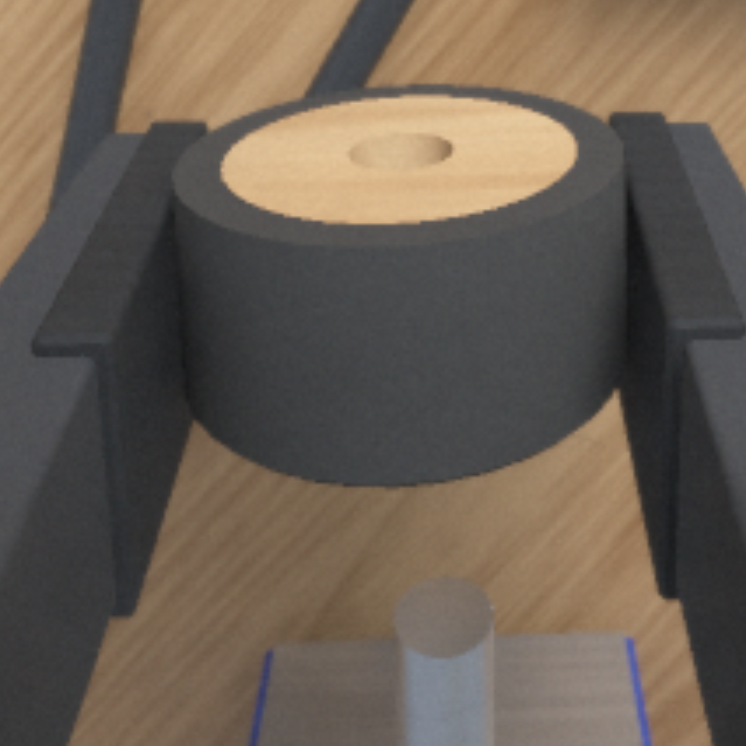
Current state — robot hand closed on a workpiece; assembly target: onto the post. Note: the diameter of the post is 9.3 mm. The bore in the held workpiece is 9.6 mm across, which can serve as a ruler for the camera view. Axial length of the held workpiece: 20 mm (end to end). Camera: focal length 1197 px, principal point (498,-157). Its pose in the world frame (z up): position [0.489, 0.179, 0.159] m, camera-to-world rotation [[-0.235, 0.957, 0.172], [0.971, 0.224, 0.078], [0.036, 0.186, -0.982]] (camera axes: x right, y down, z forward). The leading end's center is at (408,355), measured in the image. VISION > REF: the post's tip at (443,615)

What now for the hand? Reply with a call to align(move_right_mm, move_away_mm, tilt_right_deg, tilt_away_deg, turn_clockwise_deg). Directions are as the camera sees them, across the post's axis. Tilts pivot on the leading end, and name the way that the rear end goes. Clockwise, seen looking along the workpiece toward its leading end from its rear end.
align(2.8, -3.7, 1, -5, 0)

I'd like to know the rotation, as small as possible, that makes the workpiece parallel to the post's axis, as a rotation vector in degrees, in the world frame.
[-1, 5, -1]

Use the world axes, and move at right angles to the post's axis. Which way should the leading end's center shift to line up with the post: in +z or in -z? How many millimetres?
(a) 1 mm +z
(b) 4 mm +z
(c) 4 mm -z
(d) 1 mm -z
b

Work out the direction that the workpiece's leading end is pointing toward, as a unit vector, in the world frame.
[0.96, 0.26, 0.09]

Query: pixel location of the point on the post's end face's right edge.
(493,612)

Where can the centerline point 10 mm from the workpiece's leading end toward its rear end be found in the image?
(404,251)

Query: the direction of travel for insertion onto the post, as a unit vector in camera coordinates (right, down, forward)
[0.00, 0.98, 0.19]

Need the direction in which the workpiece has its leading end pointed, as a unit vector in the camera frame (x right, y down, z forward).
[0.03, 0.99, 0.10]

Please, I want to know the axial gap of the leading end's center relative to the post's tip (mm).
25

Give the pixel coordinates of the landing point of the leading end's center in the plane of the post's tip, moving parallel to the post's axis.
(413,586)
